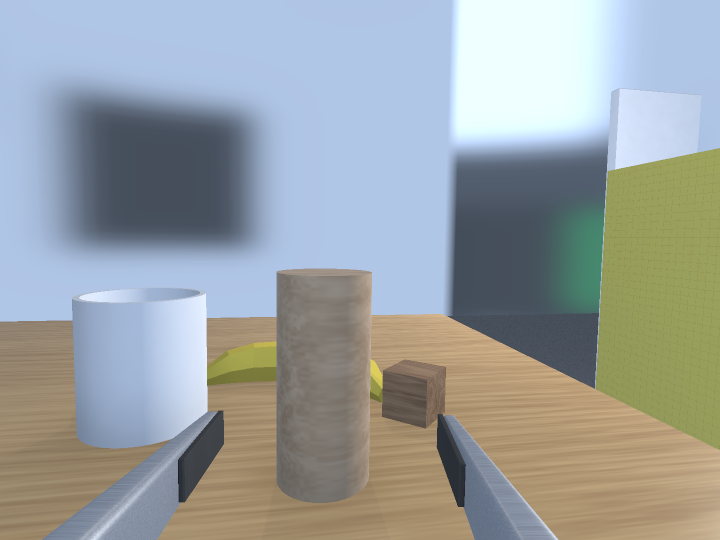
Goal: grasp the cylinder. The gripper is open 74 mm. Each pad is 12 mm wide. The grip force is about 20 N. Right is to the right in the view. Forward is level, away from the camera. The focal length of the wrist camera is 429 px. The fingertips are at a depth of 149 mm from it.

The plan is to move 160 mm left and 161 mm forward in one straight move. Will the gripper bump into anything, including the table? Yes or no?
Yes

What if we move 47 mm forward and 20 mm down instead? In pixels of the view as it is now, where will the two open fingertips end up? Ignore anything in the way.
(256, 423) and (417, 426)

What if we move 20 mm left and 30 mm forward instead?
(200, 394) and (377, 397)
